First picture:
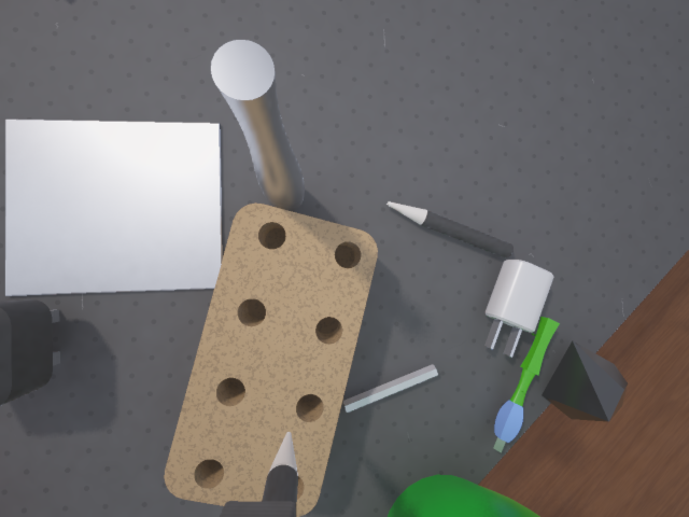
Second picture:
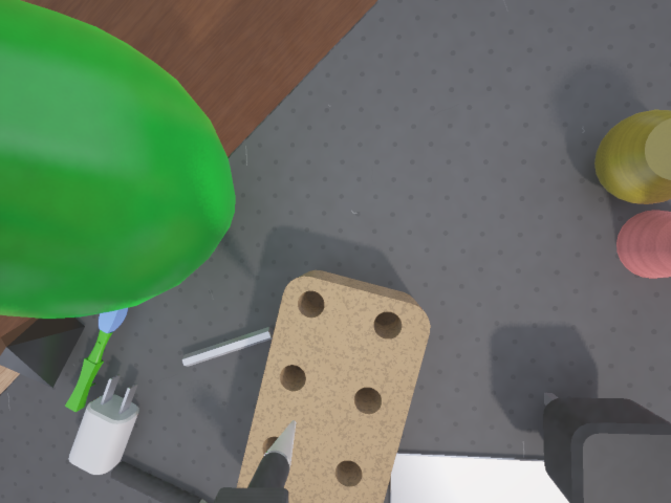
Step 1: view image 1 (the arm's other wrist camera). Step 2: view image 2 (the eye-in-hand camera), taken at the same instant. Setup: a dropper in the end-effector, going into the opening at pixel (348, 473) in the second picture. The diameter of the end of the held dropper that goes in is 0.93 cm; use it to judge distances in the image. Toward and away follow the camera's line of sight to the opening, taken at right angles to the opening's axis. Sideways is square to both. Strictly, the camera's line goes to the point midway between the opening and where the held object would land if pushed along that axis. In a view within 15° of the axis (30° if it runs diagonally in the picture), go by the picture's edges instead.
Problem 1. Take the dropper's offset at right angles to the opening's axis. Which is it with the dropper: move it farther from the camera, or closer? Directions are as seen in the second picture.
Move it farther from the camera, 37 mm.
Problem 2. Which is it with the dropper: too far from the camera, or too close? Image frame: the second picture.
Too close to the camera, 37 mm.
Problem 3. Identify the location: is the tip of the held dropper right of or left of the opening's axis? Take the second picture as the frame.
Left
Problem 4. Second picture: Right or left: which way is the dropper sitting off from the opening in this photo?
left
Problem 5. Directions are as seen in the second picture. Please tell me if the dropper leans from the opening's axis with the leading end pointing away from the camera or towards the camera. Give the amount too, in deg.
Away, 2°
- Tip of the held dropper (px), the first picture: (288, 434)
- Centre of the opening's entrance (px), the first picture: (251, 312)
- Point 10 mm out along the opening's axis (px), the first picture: (247, 315)
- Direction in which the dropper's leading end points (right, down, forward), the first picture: [-0.10, 0.00, 0.99]
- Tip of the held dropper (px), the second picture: (293, 422)
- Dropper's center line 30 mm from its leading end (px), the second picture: (268, 482)
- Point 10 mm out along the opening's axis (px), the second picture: (347, 490)
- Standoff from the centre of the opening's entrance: 29 mm
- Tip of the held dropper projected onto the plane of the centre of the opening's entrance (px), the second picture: (308, 386)
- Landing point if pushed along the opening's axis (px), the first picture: (293, 401)
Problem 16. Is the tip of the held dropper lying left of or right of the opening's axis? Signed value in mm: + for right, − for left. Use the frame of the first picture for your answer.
+35
